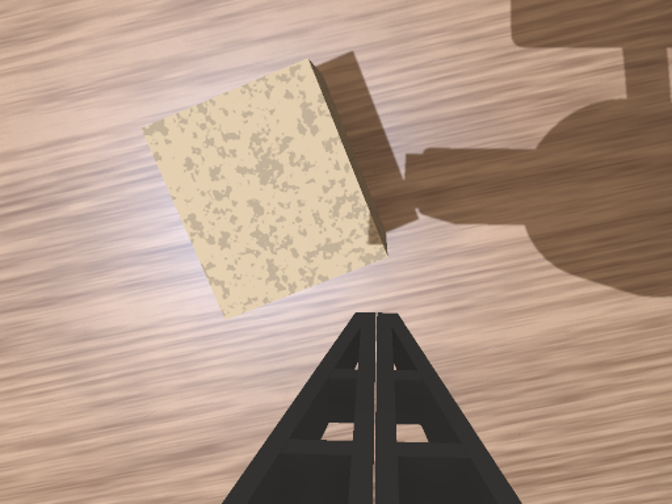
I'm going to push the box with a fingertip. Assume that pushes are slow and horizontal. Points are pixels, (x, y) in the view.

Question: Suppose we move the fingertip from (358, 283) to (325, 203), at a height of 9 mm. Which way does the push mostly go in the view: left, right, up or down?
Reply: up

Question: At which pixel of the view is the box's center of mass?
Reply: (278, 186)

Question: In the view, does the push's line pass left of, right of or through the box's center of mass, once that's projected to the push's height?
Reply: Right of it

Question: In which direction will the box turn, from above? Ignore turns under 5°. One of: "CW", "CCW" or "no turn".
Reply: CCW
